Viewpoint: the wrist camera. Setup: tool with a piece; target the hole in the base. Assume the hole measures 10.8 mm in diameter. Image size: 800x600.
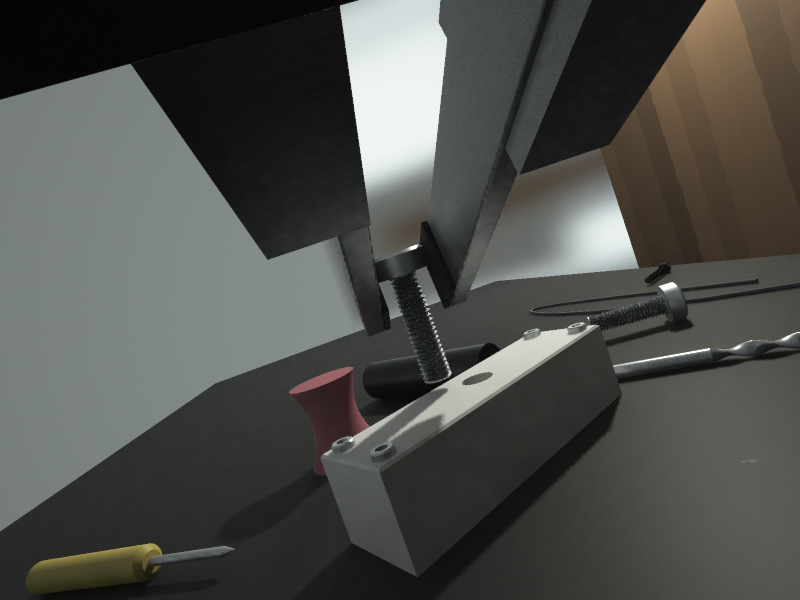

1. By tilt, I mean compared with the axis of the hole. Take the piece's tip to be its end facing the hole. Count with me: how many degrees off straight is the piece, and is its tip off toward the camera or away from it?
3 degrees, away from the camera.
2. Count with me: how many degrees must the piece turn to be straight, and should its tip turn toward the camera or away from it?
3 degrees, toward the camera.
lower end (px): [438, 377]
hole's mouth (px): [477, 378]
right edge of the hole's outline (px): [492, 373]
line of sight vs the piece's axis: 74 degrees
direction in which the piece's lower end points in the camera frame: [0.33, 0.94, 0.10]
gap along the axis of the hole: 4 mm
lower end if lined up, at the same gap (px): [473, 368]
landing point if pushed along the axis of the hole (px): [441, 388]
